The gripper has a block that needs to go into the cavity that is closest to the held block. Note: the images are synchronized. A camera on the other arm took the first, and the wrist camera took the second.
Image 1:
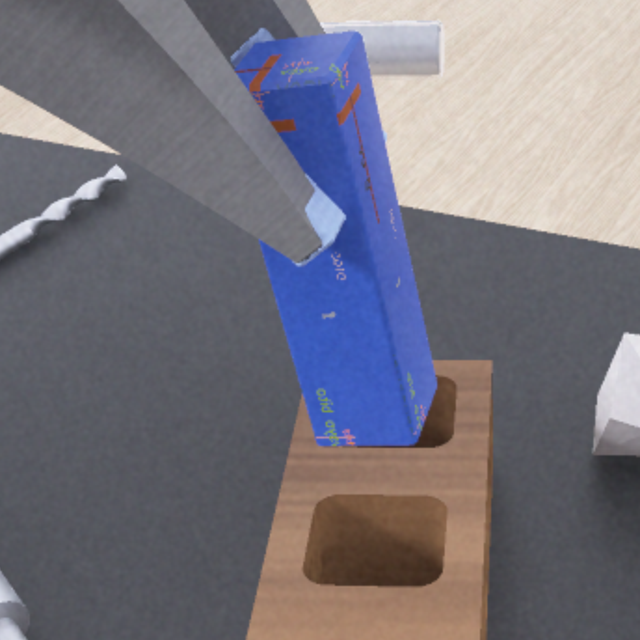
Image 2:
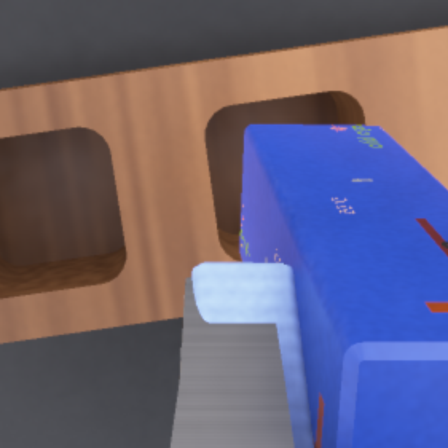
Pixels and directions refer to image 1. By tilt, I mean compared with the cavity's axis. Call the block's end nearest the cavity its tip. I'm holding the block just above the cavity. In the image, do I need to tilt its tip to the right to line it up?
No

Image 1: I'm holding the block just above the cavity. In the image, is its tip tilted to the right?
Yes

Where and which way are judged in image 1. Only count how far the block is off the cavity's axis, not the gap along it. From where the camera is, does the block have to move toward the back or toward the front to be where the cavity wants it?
front

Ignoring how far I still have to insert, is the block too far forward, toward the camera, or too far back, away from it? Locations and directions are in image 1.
It's too far back.

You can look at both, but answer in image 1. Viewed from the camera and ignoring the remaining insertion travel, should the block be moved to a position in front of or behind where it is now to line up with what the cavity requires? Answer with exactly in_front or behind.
in_front

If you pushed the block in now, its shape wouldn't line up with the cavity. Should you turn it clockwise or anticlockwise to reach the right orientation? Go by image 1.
Turn it anticlockwise.

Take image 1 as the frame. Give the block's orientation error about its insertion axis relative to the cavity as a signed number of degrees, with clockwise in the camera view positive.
9°

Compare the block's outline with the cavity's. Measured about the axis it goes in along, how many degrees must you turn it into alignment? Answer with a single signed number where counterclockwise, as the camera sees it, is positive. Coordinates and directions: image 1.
+9 degrees

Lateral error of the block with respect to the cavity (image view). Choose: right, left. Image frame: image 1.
Right
